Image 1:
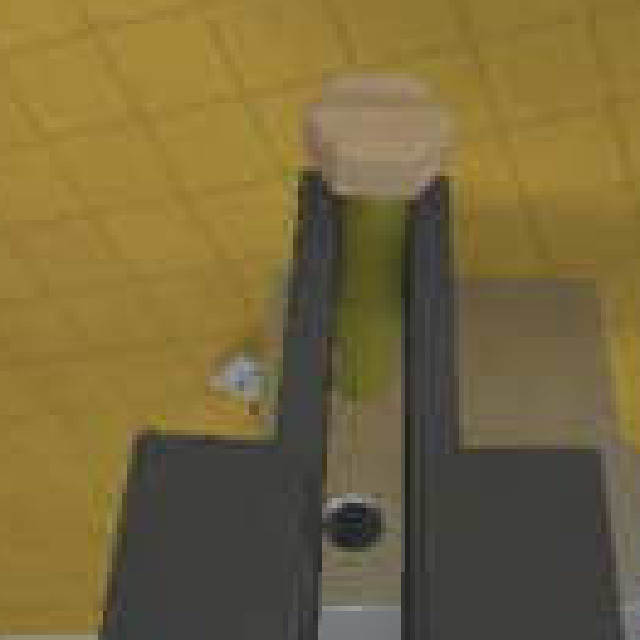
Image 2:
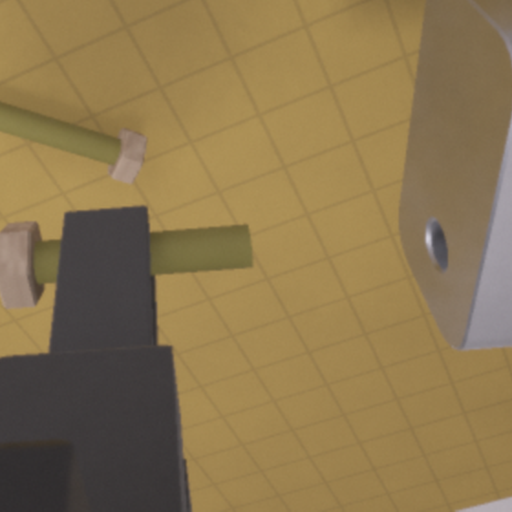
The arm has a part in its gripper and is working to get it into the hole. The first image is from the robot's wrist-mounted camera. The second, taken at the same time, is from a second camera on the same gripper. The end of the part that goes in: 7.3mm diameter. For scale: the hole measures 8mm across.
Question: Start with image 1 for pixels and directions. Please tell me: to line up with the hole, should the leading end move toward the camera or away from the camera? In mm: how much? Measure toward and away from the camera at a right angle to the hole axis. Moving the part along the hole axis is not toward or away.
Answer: toward, 3.4 mm

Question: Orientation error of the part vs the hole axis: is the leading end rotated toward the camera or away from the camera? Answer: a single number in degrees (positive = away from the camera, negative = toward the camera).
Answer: -1.3
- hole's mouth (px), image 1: (354, 524)
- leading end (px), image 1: (364, 380)
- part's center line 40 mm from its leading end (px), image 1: (378, 129)
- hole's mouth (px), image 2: (436, 245)
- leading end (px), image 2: (249, 245)
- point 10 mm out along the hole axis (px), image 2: (375, 250)
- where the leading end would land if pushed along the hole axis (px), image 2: (428, 230)
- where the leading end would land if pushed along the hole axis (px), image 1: (355, 503)
